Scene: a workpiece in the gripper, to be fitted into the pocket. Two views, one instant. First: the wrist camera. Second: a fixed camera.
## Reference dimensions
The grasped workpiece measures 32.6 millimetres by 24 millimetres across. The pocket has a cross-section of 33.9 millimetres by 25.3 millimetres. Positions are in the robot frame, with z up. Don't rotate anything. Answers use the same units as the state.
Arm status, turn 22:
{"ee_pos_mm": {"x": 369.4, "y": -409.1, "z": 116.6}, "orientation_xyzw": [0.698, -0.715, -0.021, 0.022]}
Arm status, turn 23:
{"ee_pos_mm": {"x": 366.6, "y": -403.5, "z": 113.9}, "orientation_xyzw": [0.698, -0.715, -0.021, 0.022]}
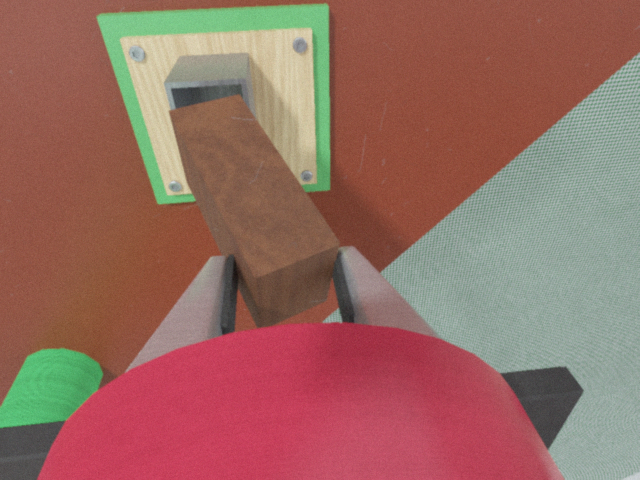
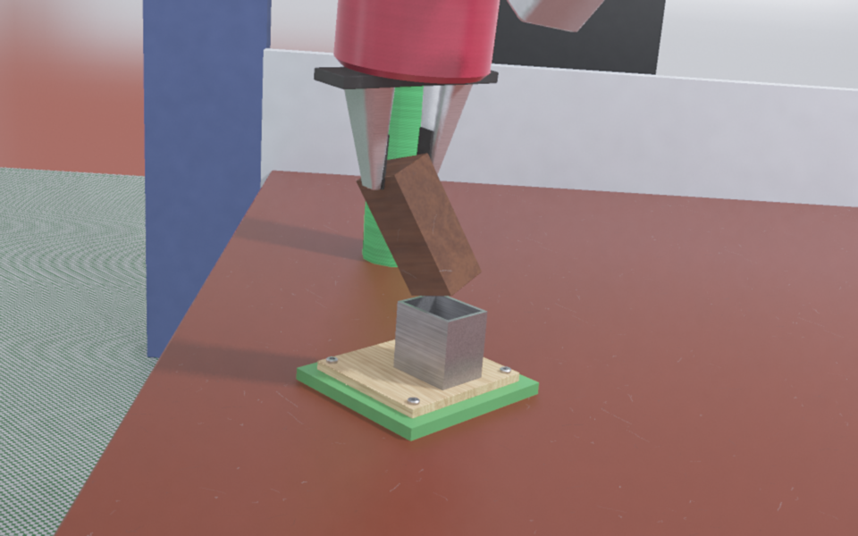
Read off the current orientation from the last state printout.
[0.698, -0.715, -0.021, 0.022]

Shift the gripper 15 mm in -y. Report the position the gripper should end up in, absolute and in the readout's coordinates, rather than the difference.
{"x": 366.6, "y": -418.5, "z": 113.9}
